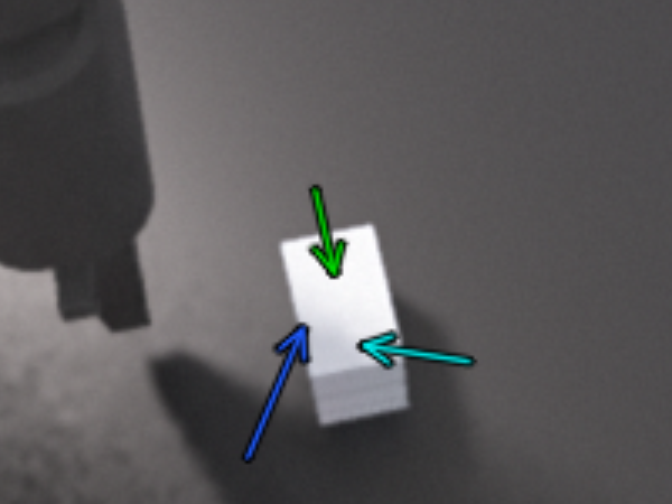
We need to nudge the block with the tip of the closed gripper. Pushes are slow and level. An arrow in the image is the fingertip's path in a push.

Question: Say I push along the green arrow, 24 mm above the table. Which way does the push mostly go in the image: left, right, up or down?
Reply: down

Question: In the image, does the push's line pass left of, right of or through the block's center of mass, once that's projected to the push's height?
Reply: Through it

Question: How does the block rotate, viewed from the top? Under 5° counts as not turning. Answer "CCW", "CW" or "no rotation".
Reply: no rotation
